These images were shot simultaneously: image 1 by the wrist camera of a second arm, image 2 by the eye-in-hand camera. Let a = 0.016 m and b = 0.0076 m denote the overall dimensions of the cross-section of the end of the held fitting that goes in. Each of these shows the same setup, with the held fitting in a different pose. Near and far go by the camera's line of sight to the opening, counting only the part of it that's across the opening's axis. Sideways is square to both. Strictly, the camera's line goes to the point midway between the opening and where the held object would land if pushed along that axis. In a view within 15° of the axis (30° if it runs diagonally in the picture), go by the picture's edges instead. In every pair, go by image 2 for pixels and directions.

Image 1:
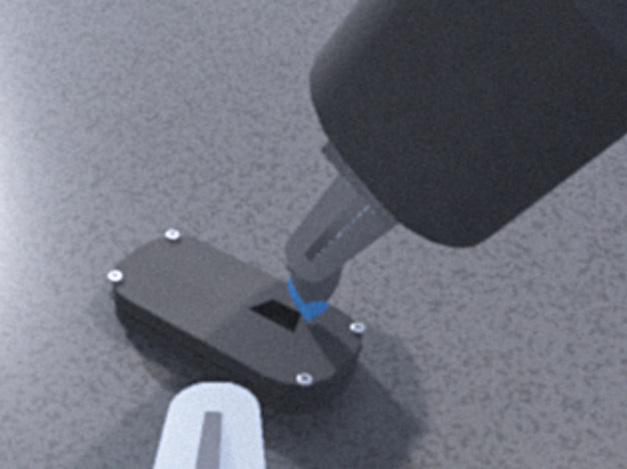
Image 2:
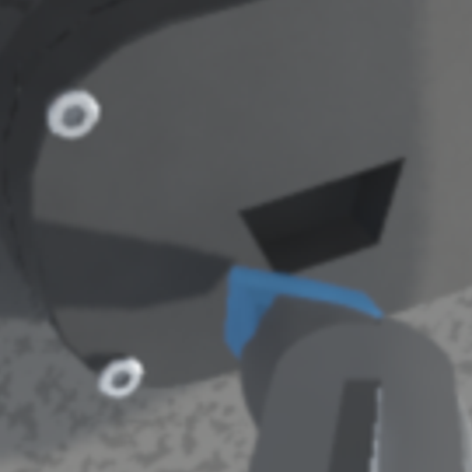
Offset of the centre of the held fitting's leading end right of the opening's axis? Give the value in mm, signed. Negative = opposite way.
-8.9

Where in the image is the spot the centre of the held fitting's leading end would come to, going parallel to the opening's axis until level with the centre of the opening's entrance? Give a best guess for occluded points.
(253, 275)

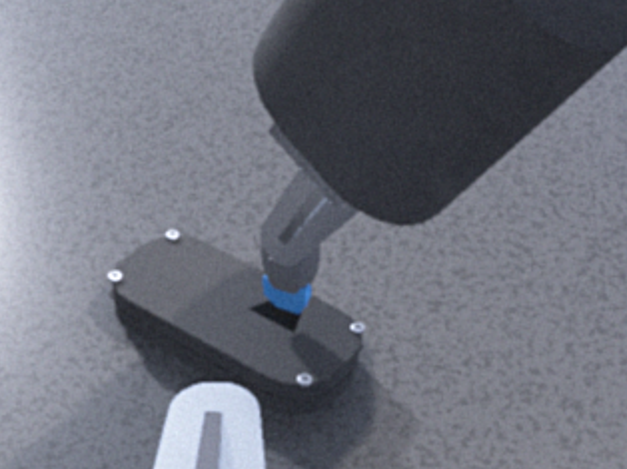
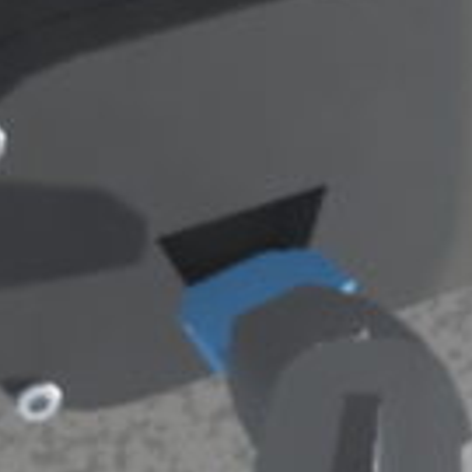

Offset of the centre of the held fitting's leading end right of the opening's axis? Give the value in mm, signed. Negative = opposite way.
-3.9

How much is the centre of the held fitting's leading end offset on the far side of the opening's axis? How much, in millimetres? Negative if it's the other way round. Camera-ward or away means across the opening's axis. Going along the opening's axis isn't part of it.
-2.2

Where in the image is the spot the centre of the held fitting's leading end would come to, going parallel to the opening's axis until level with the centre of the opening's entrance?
(205, 259)

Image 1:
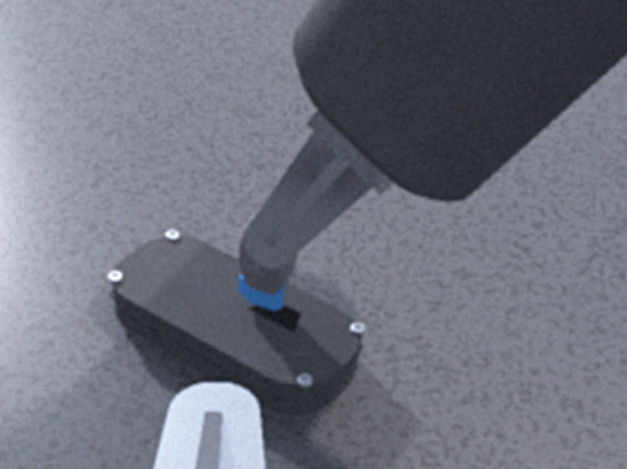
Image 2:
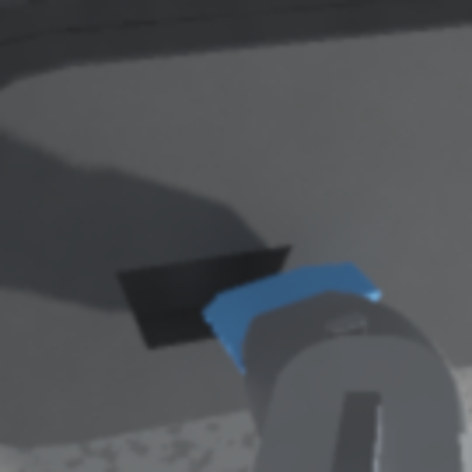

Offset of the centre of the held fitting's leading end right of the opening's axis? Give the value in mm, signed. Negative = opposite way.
4.7

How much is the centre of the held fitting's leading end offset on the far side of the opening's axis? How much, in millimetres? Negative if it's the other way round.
3.5

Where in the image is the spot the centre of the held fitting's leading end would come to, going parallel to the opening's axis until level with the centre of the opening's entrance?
(258, 291)
